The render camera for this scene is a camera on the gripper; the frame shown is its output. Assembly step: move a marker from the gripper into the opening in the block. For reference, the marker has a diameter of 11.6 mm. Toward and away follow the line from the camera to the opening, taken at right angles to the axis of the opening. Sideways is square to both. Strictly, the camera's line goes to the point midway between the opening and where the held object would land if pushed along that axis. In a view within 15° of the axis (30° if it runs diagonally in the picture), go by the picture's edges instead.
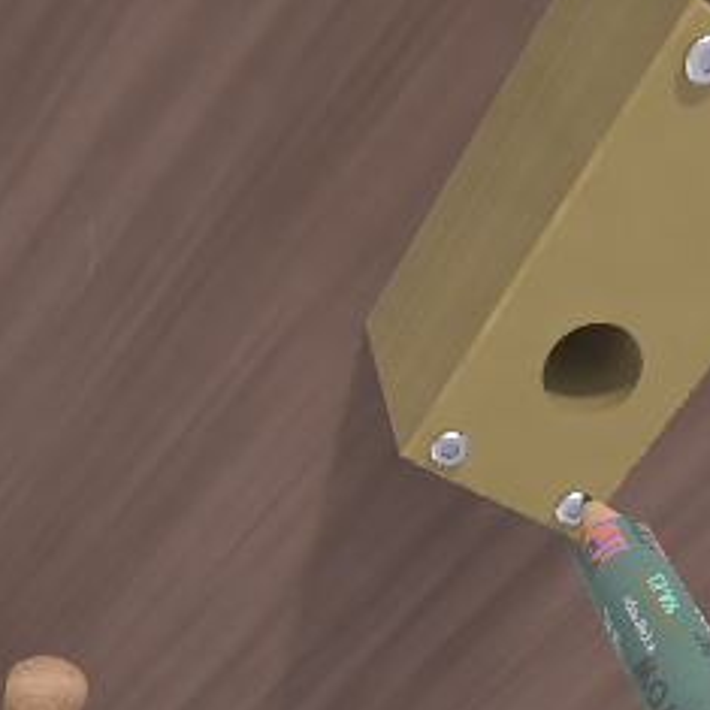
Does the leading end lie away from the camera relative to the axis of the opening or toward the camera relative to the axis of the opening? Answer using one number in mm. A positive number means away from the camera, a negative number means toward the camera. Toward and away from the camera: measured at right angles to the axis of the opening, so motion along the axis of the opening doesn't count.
13.8

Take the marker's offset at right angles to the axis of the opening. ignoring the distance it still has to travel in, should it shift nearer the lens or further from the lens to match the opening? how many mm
nearer the lens, 13.8 mm

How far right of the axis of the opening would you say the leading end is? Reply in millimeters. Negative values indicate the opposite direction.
-10.6

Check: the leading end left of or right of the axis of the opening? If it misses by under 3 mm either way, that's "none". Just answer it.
left
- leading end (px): (585, 497)
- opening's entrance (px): (592, 371)
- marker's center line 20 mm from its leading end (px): (623, 569)
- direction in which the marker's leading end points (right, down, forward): [-0.08, -0.55, 0.83]

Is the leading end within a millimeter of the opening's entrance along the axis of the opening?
no
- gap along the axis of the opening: 8.3 mm
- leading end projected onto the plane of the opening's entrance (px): (571, 472)
